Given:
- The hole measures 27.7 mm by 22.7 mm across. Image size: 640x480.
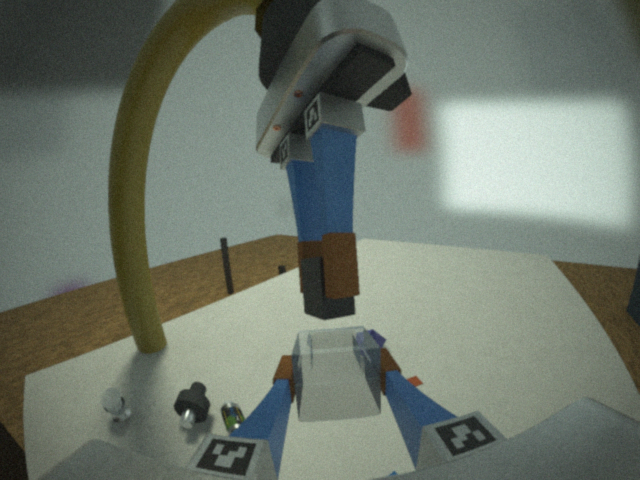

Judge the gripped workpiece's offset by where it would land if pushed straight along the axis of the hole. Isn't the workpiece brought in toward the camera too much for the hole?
Yes
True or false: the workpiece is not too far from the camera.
True
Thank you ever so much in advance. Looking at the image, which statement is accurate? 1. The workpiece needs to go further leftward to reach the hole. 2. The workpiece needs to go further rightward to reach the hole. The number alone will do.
2
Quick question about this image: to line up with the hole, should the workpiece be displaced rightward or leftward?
It should be displaced rightward.
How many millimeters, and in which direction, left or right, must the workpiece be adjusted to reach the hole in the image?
1.4 mm, right
